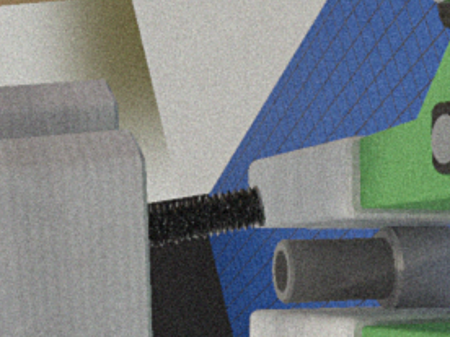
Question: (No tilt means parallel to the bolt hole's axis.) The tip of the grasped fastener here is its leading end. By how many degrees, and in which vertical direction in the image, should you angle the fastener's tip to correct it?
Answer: 10° down
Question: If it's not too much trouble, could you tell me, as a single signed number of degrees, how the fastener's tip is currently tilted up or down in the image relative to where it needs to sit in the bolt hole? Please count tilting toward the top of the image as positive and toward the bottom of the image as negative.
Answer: +10°
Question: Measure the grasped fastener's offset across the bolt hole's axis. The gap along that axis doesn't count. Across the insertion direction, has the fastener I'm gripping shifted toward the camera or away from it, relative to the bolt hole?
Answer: It has shifted toward the camera.
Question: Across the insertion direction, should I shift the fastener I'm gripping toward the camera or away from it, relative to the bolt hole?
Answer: I should shift it away from the camera.
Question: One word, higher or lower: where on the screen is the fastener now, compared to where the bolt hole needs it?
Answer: higher
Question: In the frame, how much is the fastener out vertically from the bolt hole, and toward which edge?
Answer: 8.1 mm, toward the top edge
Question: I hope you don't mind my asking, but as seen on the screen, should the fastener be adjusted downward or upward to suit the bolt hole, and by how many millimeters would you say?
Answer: Downward, 8.1 mm
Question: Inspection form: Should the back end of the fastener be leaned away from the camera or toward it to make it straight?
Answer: The back end should be leaned 9° toward the camera.
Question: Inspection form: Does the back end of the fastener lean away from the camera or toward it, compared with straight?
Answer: The back end leans 9° away from the camera.
